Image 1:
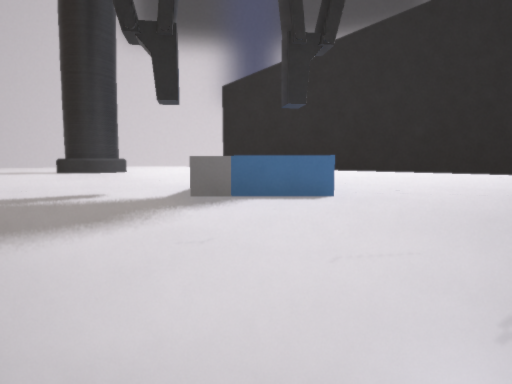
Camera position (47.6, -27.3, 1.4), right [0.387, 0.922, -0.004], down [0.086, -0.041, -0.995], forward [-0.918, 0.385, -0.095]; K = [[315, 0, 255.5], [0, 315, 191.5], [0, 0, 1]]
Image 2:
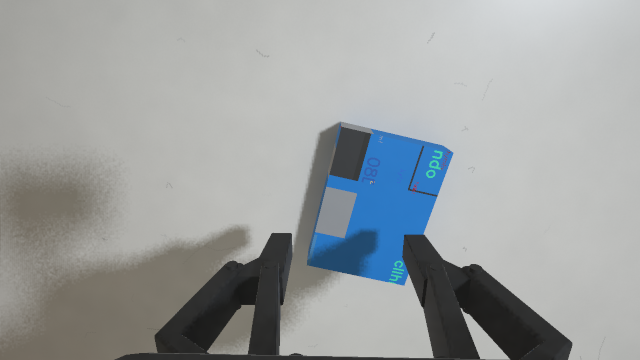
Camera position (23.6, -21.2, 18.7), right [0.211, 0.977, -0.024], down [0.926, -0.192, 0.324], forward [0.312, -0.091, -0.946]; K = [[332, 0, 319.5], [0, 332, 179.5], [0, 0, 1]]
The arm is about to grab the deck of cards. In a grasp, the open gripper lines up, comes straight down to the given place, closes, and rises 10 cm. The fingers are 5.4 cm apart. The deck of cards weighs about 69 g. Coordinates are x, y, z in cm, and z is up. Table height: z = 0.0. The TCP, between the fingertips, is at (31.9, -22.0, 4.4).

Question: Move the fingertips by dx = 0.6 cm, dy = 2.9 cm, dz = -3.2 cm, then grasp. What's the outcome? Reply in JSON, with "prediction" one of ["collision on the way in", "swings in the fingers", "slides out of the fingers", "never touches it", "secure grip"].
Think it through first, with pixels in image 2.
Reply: Open fingertips: (348, 216) and (442, 217)
Their height above the table: 1.1 cm
Way in: a finger hits the deck of cards at (347, 230).
Answer: {"prediction": "collision on the way in"}
